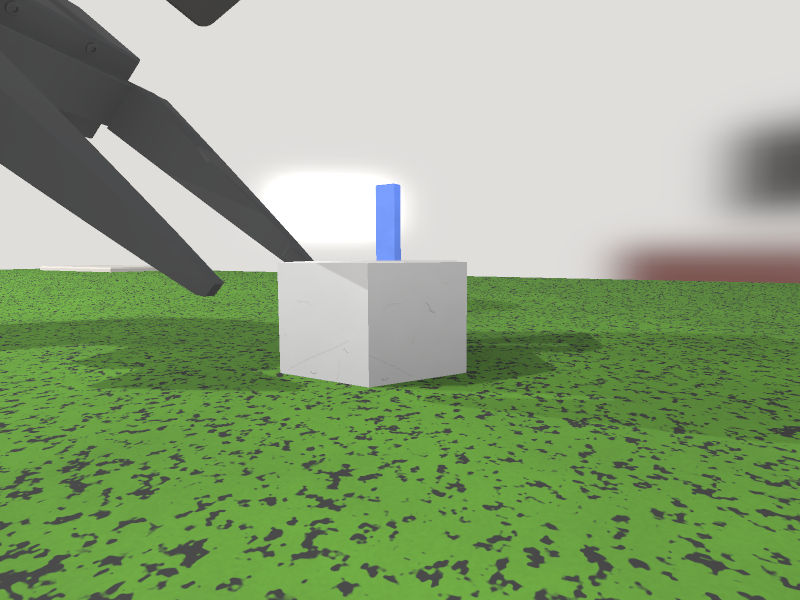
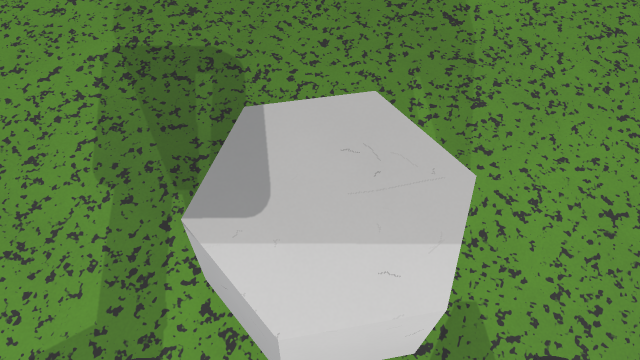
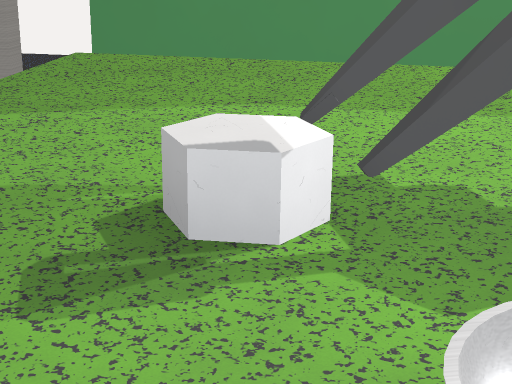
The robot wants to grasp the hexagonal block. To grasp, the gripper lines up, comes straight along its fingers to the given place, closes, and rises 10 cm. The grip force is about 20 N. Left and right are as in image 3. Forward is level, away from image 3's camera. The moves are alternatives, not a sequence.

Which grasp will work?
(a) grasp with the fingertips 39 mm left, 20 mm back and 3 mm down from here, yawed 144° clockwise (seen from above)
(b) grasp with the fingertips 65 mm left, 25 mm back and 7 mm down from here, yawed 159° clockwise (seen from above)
(a)

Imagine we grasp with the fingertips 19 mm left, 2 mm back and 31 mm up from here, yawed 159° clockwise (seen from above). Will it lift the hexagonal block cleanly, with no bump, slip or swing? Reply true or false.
false

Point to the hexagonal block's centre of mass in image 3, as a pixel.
(245, 174)

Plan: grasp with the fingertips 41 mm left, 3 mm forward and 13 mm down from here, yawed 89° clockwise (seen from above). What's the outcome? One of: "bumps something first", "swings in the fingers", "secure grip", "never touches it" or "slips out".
secure grip

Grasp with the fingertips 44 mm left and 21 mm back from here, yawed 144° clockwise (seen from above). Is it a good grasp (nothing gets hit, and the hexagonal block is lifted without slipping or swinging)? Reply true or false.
true

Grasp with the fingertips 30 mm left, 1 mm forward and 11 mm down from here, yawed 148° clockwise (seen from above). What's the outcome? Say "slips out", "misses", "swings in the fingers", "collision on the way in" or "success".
success
